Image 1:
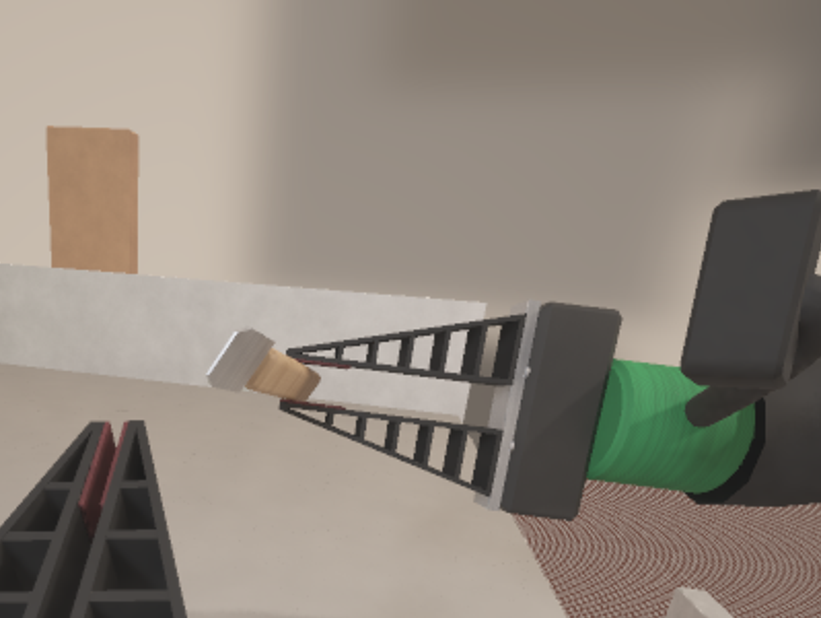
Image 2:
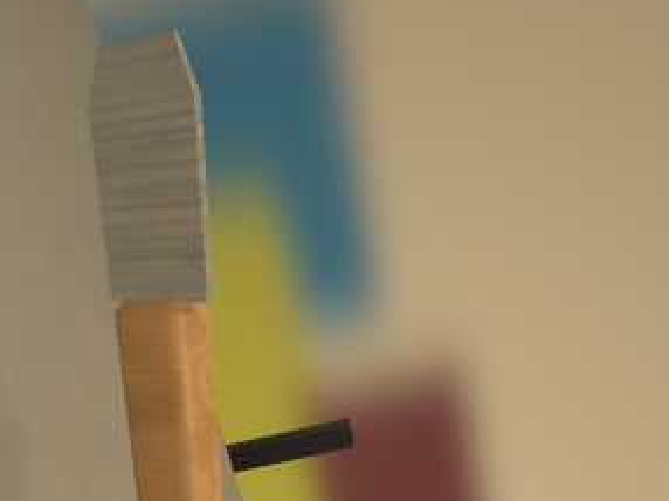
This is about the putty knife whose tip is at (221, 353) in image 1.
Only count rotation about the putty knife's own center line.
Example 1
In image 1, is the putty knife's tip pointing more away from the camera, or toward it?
toward

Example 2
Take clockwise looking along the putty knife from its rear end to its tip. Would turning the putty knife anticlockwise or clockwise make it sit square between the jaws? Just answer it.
clockwise

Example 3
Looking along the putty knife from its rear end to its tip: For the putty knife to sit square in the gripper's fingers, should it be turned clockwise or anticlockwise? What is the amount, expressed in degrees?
29.3° clockwise
